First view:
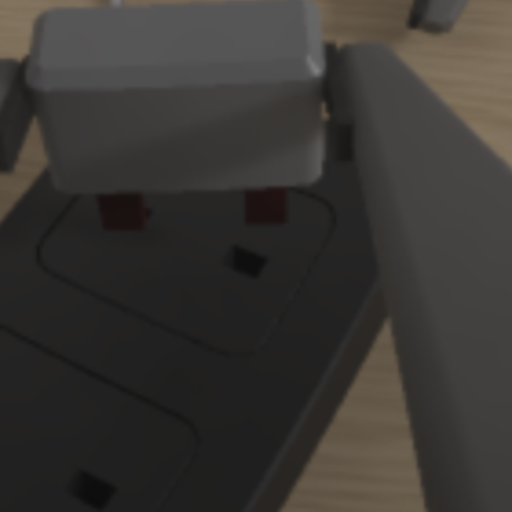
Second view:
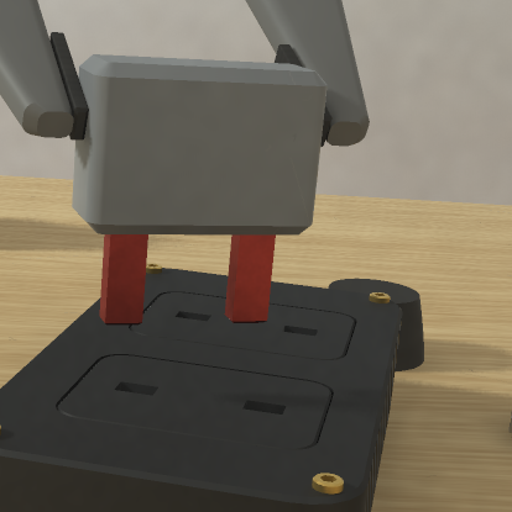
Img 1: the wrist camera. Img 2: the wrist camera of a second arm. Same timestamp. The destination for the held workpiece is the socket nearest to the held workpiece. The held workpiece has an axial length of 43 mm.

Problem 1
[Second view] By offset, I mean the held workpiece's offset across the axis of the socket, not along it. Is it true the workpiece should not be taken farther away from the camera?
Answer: Yes
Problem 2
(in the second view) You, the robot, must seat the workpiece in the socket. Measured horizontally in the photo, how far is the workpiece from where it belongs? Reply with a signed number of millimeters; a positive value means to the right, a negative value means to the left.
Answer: -4 mm
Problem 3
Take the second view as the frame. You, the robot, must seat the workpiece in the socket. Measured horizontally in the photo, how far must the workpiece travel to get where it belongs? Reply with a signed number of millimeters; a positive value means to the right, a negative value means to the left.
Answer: +4 mm
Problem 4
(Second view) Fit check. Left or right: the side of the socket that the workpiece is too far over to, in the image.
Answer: Left
